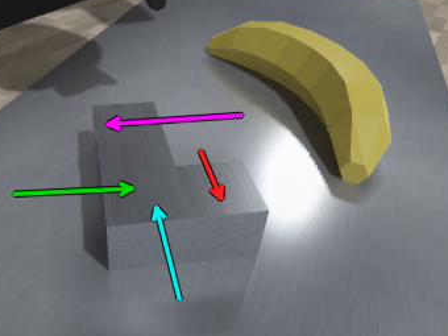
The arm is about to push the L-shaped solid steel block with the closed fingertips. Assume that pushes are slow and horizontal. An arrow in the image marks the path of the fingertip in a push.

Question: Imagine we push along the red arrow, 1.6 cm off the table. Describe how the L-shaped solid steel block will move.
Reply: It slides, and turns clockwise by about 25° (seen from above).
